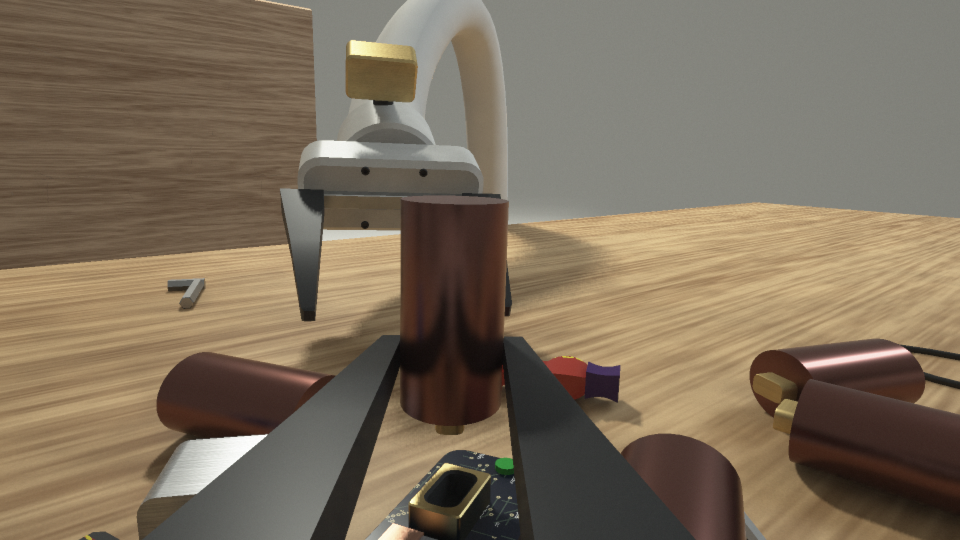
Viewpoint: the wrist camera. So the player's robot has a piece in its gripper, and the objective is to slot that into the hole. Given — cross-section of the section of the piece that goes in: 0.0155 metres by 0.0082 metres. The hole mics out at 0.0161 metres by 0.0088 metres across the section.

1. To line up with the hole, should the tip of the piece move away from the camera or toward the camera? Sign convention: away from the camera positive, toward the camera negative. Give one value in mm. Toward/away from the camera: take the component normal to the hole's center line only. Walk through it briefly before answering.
Tip at (450,423), hole at (451,487)
Gap along the axis ≈ 11.6 mm
Pushed straight in, it lands at (450,459)
Its miss has a component of 28.2 px away from the camera
Scale that way ≈ 1.92 px/mm
Offset = 28.2 / 1.92 = 14.7 mm
So: -14.7
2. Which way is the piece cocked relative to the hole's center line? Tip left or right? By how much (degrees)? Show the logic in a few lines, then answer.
Tip at (450,423)
50 mm back along its center line: (454,254)
If it were straight, that would be at (452,254)
The difference has a component of 1.9 px right
At about 3.63 px/mm, that's 1.9 / 3.63 = 0.5 mm
Its tail end leans asin(0.5 / 50) = 1° that way, so its tip points left
So: 1° left
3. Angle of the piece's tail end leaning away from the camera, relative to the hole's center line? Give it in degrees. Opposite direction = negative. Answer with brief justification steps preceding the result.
Tip at (450,423)
50 mm back along its center line: (454,254)
If it were straight, that would be at (452,254)
The difference has a component of 0.5 px away from the camera
At about 0.63 px/mm, that's 0.5 / 0.63 = 0.8 mm
Its tail end leans asin(0.8 / 50) = 1° that way, so its tip points toward the camera
So: +1
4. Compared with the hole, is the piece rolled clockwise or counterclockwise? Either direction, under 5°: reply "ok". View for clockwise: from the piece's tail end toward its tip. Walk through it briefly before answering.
Across its tip, its midline runs from (437,422) to (463,423)
Matched to the hole, that would run from (438,420) to (462,425)
So it's rolled about 23° counterclockwise
So: Counterclockwise
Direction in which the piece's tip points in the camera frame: [-0.03, 0.98, 0.19]
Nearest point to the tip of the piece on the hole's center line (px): (451,448)
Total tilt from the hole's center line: 1°
